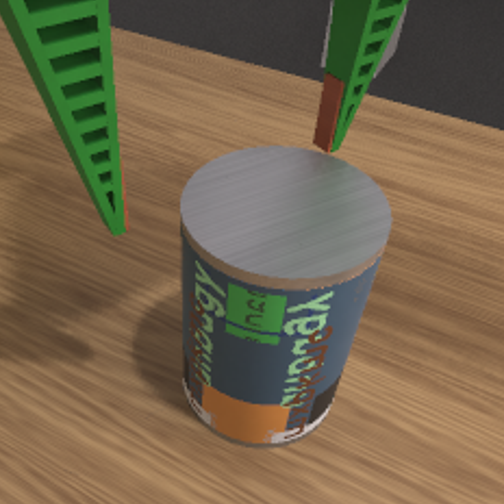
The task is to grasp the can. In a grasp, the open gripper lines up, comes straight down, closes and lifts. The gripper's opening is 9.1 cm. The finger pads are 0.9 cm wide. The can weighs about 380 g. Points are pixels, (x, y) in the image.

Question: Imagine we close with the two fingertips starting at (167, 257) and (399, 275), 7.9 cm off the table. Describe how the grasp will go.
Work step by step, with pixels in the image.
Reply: Way in: clear.
The fingers overlap it by 3.1 cm from their tips.
Width at the pads: 7.3 cm
Once gripped, the pads press on it head-on.
Weight: about 380 g
Center of mass: (268, 308), 0.1 cm horizontally from the middle of where it's gripped
The pads can hold that.
Answer: It's held firmly, and lifts cleanly.
